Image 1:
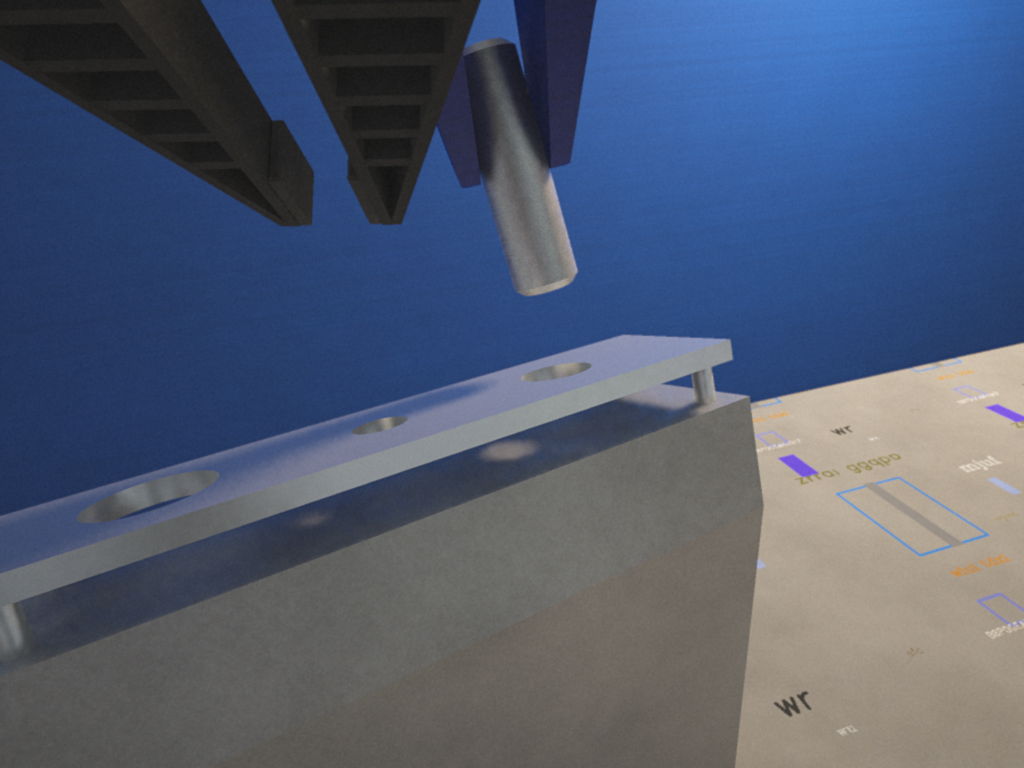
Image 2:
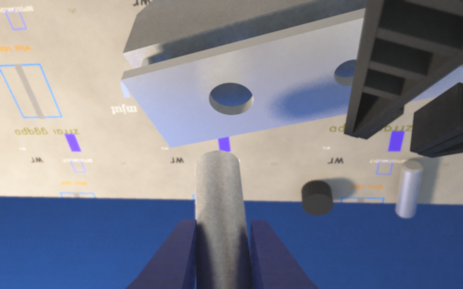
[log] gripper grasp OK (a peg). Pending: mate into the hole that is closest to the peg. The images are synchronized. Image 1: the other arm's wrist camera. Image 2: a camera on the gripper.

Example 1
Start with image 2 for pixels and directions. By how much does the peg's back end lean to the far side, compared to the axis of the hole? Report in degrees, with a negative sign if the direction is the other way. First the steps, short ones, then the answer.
If it were straight, the peg would be seen about 54° from end-on
It's seen about 51° from end-on
Its back end leans 54 - 51 = 3° to the near side, so its leading end points to the far side
Answer: -3
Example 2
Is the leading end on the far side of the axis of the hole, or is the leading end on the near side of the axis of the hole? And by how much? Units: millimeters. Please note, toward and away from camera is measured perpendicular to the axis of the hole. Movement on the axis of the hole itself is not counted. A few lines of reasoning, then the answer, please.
Image 2: leading end at (217,161), hole at (231,99)
Image 1: leading end at (548,287), hole at (556,371)
Let g be the gap along the axis, d the offset away from image 2's camera, and s the offset to the right in image 2
s ≈ -4.1 mm
In image 2 it looks 24.6 mm out along the axis: 0.69 g + 0.72 d + 0.01 s = 24.6
In image 1 it looks 22.3 mm out along the axis: 0.98 g + 0.19 d - 0.03 s = 22.3
Solving: g = 19.6 mm, d = 15.4 mm
Answer: far side, 15.4 mm
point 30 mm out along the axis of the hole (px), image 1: (533,251)
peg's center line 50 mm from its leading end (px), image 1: (492,94)
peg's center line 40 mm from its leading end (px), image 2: (222,256)
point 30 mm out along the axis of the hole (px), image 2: (228,159)
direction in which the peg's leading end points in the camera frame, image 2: [-0.07, -0.73, 0.68]
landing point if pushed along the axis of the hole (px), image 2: (219,124)
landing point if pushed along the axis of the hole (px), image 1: (561,359)
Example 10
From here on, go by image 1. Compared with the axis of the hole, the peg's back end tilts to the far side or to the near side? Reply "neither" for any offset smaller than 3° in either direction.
near side
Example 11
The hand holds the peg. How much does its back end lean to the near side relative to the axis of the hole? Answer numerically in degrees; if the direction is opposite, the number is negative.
4
